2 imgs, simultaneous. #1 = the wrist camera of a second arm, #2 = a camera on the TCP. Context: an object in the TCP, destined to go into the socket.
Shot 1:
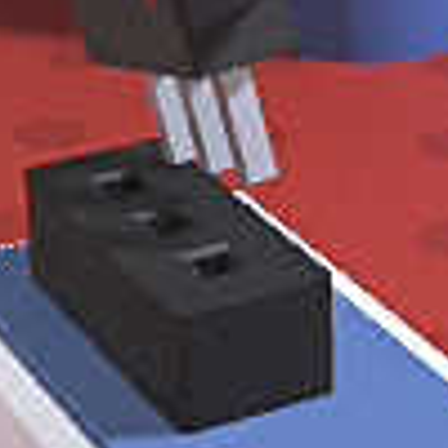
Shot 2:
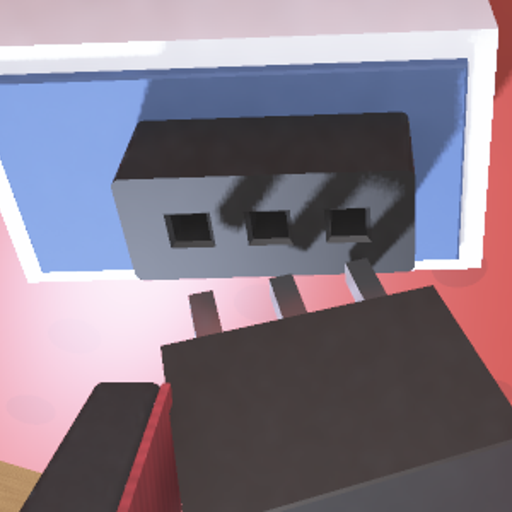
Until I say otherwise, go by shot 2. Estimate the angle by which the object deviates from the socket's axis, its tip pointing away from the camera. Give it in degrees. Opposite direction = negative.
9.9

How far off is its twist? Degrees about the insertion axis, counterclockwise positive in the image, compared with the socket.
-2.8

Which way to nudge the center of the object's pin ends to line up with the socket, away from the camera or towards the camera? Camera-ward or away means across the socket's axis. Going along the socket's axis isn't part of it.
Towards

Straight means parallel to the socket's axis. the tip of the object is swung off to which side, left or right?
left
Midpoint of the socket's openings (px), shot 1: (170, 219)
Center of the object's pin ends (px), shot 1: (219, 167)
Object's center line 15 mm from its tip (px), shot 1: (186, 51)
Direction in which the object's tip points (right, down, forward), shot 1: [0.27, 0.96, 0.12]
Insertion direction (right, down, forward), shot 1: [0.04, 0.93, 0.36]
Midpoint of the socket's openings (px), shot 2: (268, 228)
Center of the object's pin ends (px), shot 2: (281, 285)
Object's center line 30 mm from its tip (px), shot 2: (338, 439)
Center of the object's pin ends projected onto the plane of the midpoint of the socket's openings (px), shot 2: (283, 264)
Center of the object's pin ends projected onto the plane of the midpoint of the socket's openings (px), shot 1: (220, 201)

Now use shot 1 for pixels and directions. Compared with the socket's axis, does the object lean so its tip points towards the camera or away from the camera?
Towards

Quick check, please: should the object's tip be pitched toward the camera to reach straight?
No

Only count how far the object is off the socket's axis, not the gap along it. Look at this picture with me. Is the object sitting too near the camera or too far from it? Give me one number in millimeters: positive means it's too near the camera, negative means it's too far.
-4.7 mm

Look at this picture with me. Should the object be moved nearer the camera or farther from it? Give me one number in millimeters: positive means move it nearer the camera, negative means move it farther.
+4.7 mm
